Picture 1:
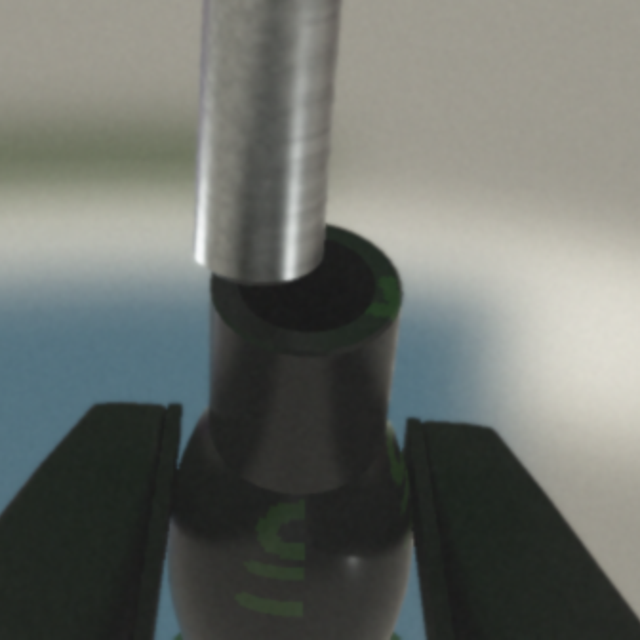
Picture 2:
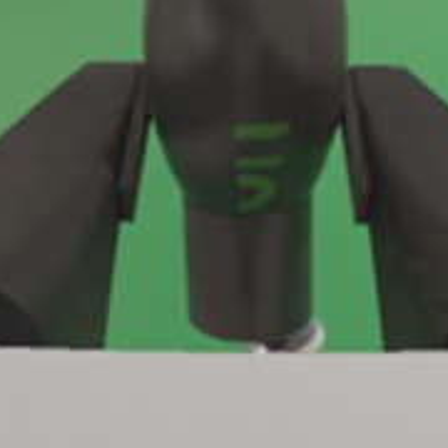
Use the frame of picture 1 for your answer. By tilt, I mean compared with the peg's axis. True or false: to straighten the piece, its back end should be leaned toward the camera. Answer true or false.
true
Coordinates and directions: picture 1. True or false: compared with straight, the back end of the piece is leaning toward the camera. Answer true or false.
false
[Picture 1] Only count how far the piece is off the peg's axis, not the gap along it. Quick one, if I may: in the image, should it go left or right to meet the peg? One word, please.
left
